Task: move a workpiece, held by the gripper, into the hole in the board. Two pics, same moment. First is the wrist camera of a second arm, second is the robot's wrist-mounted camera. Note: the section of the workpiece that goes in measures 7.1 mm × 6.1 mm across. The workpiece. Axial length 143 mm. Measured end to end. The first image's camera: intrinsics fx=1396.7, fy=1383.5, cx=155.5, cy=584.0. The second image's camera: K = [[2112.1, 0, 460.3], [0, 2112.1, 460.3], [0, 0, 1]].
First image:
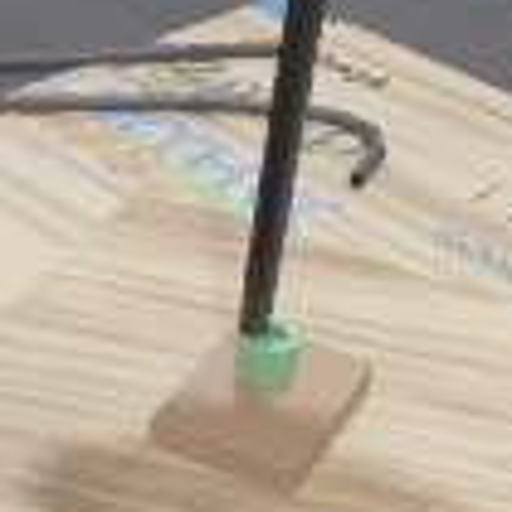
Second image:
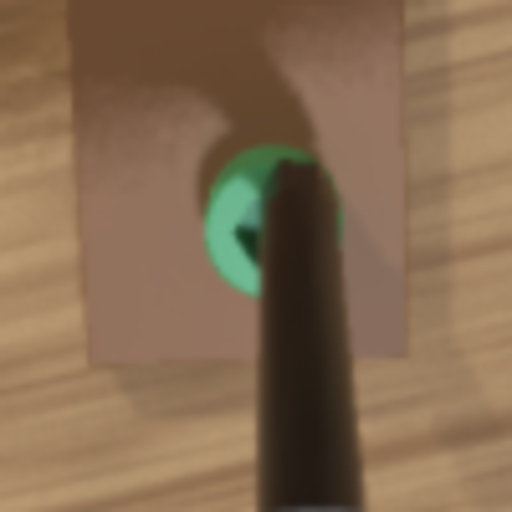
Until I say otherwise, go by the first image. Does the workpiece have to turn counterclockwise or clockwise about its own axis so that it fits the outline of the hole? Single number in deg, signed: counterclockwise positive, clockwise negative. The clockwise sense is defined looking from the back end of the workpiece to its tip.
2.2
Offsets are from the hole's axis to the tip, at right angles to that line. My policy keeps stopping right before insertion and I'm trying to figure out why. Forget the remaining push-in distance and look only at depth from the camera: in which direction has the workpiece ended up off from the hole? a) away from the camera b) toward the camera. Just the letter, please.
b
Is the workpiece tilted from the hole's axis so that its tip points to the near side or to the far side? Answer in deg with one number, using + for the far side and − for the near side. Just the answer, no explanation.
-5.8
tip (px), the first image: (252, 330)
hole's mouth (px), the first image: (270, 332)
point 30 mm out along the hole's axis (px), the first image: (289, 203)
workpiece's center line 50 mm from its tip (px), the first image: (291, 90)
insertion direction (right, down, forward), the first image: [-0.06, 0.70, 0.71]
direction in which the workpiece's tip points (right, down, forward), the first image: [-0.10, 0.77, 0.63]
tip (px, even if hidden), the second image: (297, 190)
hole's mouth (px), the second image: (273, 233)
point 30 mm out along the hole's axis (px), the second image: (268, 317)
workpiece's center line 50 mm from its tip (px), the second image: (307, 408)
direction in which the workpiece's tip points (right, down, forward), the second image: [-0.08, -0.42, 0.90]
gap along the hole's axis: 2 mm
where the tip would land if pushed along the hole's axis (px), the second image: (297, 186)
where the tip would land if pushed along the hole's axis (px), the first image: (251, 339)
